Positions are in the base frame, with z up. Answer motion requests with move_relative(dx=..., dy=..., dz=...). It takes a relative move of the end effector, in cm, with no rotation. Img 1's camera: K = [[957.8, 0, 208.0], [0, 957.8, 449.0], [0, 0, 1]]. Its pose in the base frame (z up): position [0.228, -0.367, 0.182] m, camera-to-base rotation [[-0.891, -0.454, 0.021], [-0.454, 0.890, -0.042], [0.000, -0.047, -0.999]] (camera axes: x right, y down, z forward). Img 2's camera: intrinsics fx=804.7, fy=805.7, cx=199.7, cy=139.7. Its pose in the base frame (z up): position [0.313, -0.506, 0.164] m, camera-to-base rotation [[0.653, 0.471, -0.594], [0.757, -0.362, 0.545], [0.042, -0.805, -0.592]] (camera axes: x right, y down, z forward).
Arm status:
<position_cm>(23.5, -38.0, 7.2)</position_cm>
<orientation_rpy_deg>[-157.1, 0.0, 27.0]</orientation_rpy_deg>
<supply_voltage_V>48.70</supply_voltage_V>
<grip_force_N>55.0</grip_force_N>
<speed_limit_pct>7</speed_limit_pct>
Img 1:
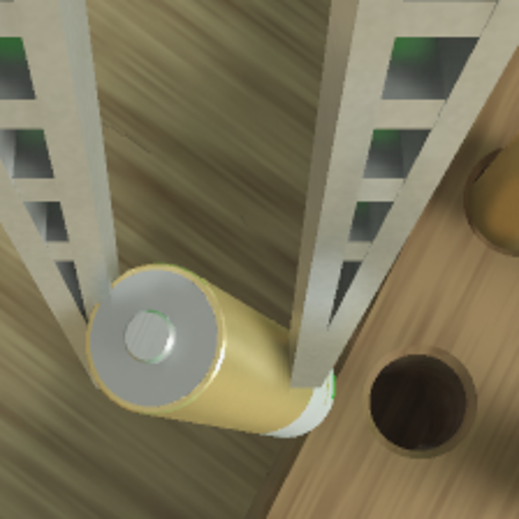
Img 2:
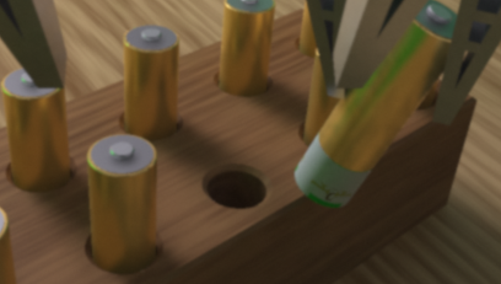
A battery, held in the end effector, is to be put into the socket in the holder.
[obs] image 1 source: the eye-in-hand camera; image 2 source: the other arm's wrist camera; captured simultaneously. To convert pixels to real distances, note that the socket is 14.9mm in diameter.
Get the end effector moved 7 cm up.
move_relative(dx=0.0, dy=0.0, dz=7.0)
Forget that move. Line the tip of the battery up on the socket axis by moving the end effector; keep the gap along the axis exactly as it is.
move_relative(dx=-1.9, dy=-0.8, dz=0.0)
